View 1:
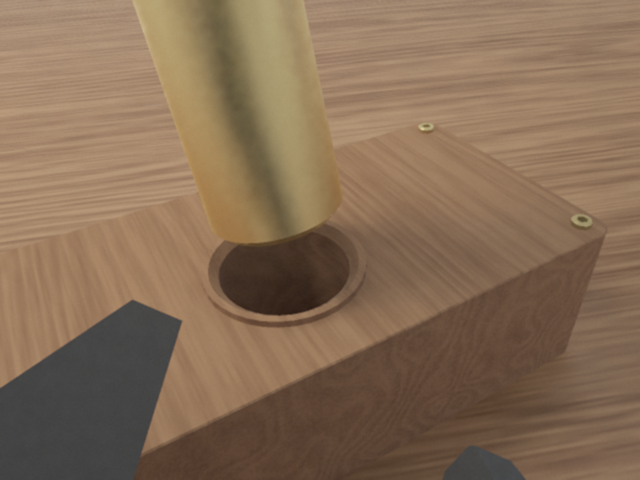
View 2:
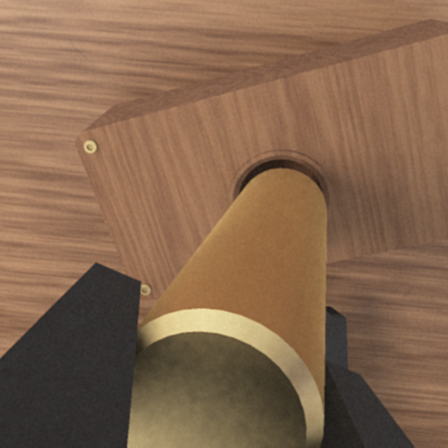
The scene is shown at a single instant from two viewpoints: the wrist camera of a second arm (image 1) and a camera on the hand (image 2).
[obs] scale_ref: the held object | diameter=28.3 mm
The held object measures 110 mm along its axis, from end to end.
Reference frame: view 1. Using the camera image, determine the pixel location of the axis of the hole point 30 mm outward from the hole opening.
[270, 139]
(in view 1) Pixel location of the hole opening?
[283, 261]
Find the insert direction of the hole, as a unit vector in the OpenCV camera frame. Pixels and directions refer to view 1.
[0.04, 0.79, 0.61]
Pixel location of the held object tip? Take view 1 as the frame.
[278, 215]
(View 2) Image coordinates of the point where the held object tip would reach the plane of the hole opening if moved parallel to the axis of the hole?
[281, 196]
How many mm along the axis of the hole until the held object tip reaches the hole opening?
11.3 mm
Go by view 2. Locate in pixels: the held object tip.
[282, 209]
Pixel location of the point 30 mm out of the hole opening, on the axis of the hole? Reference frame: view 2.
[284, 240]
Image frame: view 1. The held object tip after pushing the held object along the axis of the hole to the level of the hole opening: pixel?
[283, 257]
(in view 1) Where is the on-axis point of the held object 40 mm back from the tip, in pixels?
[224, 17]
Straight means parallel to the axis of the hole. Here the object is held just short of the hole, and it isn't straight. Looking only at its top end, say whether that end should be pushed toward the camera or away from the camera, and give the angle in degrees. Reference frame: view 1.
Toward the camera, 9°
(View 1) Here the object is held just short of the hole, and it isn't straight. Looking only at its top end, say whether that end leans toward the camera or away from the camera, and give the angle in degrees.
Away from the camera, 9°
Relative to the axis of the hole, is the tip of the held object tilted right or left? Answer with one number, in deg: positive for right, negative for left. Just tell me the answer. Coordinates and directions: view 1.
+8
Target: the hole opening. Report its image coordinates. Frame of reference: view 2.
[280, 200]
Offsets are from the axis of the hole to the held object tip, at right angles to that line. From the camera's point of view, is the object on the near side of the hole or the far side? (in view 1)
The far side.
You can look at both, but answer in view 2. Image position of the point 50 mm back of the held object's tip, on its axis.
[264, 260]
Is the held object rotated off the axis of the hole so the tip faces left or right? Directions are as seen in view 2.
right
